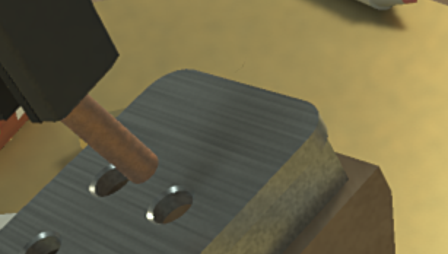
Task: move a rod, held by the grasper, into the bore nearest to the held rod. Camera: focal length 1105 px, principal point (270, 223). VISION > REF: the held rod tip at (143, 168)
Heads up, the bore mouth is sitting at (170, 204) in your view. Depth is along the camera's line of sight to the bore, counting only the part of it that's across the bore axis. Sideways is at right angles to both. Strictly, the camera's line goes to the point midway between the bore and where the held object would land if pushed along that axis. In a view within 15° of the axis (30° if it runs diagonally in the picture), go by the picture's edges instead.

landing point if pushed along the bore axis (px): (170, 207)
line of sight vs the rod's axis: 51 degrees
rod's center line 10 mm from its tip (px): (110, 139)
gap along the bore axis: 11 mm
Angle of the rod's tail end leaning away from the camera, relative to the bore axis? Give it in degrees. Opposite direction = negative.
-7
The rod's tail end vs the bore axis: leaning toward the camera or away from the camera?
toward
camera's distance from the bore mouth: 21.4 cm
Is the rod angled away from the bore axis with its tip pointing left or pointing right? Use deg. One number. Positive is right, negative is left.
+11
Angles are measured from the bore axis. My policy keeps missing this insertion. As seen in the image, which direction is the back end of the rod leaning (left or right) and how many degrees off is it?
Left, 11 degrees
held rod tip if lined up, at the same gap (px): (143, 165)
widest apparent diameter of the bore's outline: 46 px
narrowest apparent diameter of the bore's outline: 26 px
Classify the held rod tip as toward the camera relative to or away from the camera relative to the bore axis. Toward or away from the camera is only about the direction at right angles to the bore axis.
toward
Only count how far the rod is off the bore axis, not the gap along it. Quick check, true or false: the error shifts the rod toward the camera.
True
